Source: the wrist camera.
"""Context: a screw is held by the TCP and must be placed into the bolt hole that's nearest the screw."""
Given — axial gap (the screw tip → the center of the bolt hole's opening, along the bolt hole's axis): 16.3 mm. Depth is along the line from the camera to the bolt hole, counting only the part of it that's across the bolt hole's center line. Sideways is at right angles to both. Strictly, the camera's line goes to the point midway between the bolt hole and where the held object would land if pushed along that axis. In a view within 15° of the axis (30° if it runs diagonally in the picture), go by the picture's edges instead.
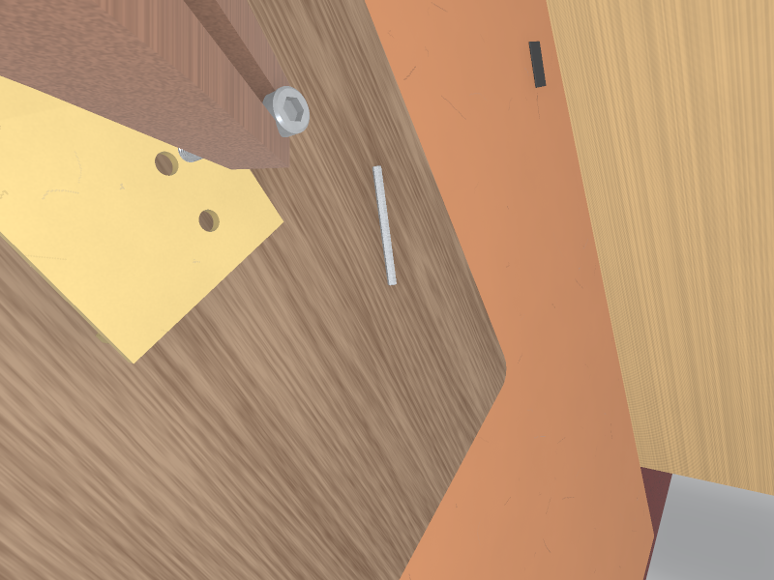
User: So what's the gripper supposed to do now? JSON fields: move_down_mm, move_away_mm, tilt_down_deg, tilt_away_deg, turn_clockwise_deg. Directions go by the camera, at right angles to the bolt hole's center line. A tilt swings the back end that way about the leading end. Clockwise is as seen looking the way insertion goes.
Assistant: {"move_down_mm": 0.9, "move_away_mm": 1.5, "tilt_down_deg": 0, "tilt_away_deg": 0, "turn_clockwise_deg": 0}

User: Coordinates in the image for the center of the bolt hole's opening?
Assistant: (166, 163)

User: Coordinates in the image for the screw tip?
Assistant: (188, 151)

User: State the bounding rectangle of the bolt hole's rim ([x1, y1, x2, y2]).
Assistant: [154, 151, 178, 175]

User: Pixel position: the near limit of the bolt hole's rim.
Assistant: (156, 167)

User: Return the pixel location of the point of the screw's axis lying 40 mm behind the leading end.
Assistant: (281, 114)

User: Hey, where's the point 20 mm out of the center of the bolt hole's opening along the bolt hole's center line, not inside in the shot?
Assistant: (201, 150)

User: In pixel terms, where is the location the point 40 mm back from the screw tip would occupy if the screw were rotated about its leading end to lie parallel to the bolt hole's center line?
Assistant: (281, 114)

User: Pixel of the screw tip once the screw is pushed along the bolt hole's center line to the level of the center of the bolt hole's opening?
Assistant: (160, 162)

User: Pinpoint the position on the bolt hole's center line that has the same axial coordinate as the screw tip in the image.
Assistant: (194, 152)
